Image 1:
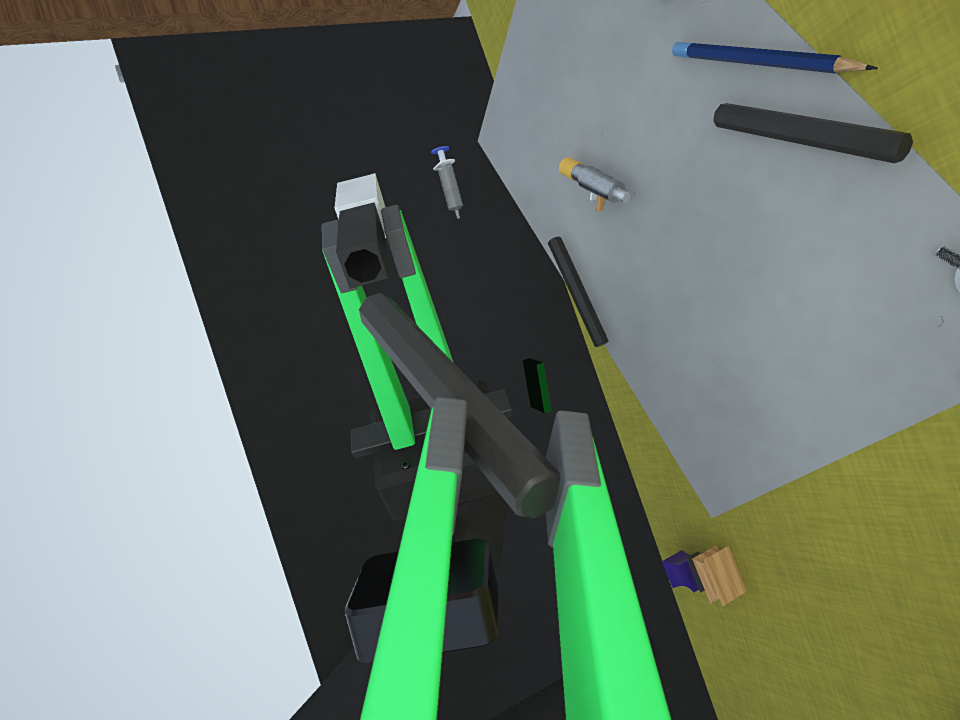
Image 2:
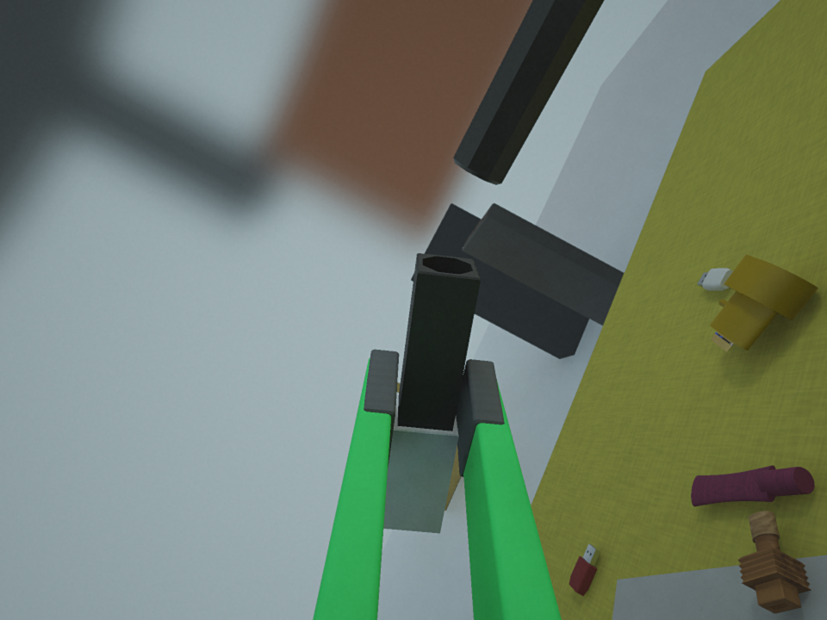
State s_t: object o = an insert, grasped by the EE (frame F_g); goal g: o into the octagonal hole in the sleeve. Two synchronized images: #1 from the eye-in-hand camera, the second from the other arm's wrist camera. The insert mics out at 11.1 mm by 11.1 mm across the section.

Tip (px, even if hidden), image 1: (375, 309)
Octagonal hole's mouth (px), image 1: (363, 266)
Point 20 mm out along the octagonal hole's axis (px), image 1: (363, 292)
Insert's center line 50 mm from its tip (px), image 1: (444, 387)
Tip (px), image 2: (475, 173)
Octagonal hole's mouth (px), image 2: (447, 264)
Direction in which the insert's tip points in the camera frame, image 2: [-0.44, 0.81, 0.40]
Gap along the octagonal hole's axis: 0.0223 m
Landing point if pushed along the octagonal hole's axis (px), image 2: (458, 274)
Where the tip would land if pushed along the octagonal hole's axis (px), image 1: (374, 279)
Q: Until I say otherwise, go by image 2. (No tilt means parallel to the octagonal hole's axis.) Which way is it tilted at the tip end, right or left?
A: left
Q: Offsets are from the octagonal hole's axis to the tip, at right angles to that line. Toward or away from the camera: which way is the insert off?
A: Toward the camera
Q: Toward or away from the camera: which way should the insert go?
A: Away from the camera
